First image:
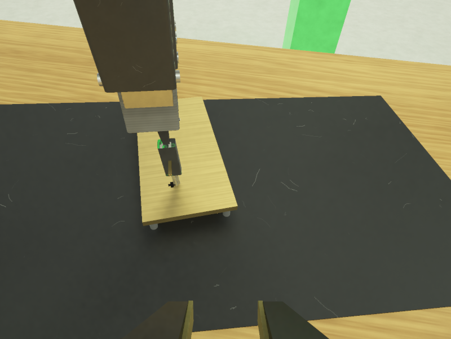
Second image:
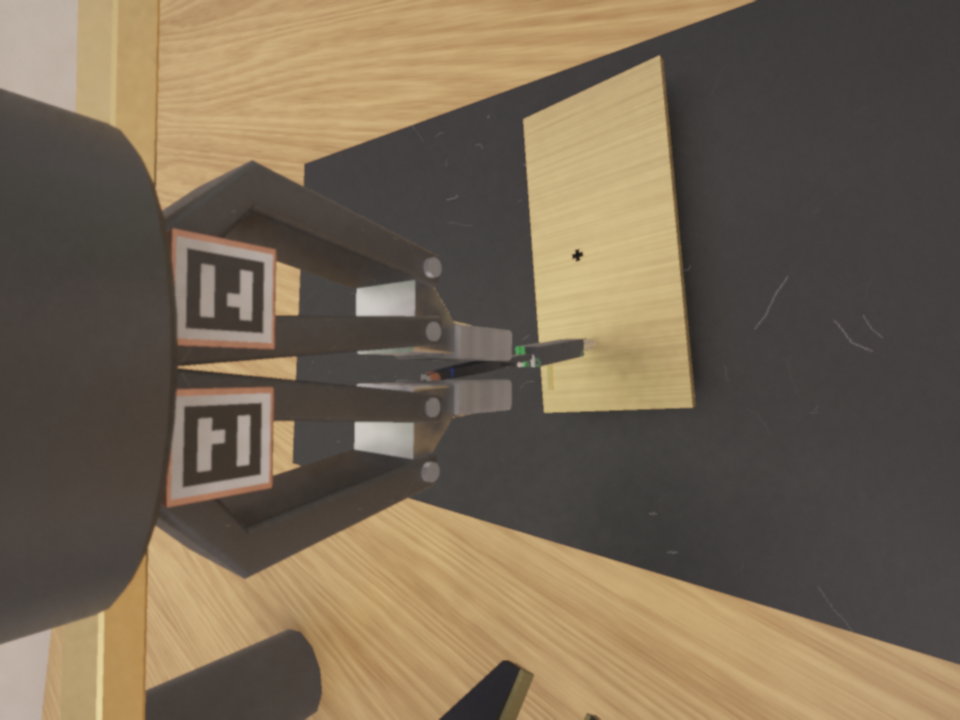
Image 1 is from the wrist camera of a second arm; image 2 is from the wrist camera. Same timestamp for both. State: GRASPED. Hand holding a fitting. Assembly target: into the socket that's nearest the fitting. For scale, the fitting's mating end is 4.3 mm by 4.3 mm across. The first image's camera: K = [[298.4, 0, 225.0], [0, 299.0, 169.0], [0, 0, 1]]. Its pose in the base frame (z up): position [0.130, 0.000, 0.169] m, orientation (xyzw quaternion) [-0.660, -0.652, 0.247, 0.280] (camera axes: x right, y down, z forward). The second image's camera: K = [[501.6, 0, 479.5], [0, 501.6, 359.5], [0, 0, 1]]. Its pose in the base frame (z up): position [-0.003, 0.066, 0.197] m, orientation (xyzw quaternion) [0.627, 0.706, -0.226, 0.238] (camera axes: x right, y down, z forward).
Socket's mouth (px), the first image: (172, 184)
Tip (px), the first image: (176, 183)
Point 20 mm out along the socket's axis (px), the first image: (169, 163)
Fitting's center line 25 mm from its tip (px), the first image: (171, 161)
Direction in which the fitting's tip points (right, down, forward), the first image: [0.01, 0.57, 0.82]
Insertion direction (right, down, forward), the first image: [-0.04, 0.69, 0.72]
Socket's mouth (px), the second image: (584, 344)
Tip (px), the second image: (591, 343)
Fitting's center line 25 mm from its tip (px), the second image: (556, 350)
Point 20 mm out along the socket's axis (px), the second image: (559, 342)
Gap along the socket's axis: 0 mm
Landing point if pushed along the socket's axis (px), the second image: (592, 343)
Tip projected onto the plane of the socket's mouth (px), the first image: (176, 183)

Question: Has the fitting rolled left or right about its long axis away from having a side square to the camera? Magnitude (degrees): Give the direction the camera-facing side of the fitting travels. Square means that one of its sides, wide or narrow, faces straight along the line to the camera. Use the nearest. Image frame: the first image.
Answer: Can't tell exactly from this view: probably between 17.0 degrees left and 32.0 degrees right. A closer look or another angle would help.

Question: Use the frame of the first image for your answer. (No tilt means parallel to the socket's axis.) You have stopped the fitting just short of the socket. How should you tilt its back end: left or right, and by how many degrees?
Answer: Right, 4.4°

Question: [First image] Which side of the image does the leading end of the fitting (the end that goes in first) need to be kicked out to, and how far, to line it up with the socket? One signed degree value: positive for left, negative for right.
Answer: 4.4°

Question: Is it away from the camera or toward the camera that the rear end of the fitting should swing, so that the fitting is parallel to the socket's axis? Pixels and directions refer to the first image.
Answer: Away

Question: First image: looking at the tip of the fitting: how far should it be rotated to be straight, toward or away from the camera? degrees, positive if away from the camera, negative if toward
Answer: -8.2°
